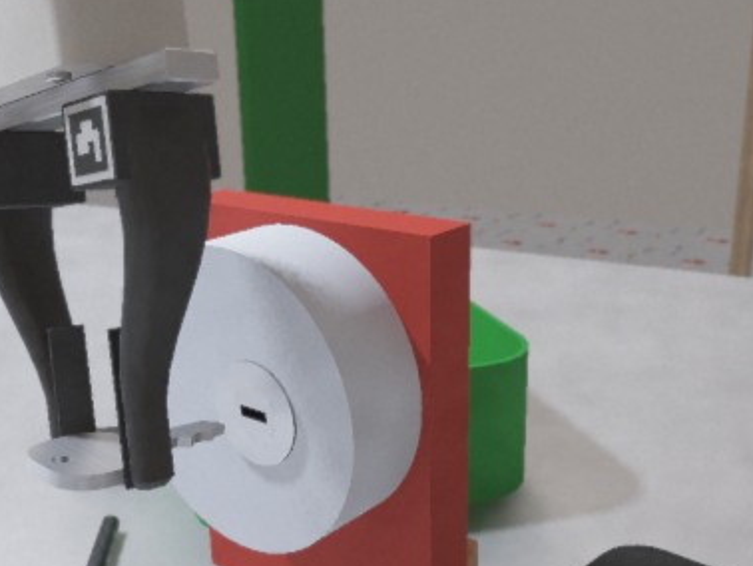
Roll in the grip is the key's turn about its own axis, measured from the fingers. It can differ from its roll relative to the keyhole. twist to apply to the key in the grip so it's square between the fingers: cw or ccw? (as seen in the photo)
ccw
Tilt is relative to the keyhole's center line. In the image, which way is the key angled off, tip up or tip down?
Tip down
